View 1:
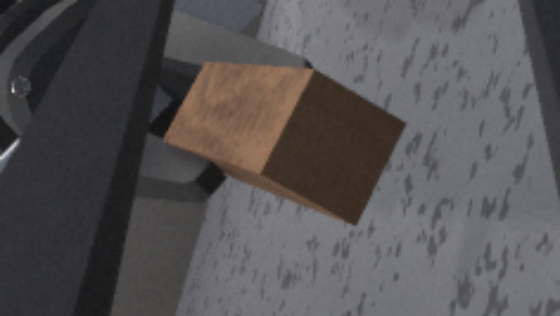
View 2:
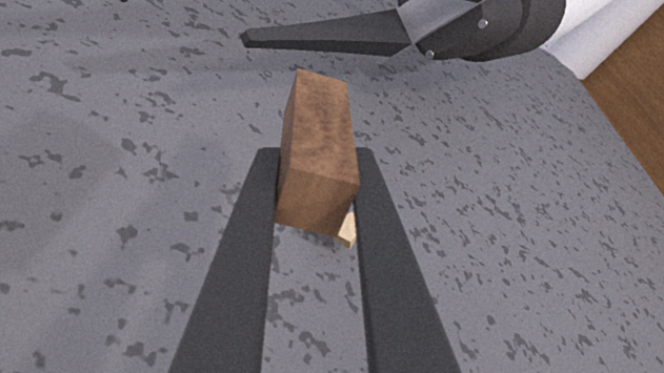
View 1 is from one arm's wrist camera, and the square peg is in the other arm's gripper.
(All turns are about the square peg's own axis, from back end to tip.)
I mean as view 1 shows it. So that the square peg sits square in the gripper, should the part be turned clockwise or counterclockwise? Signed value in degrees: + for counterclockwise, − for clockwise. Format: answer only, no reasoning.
-17
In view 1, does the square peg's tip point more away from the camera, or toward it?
toward
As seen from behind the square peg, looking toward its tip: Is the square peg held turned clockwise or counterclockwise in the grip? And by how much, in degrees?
17 degrees clockwise
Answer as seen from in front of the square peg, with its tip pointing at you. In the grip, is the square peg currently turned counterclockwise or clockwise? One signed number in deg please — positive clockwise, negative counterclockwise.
-17
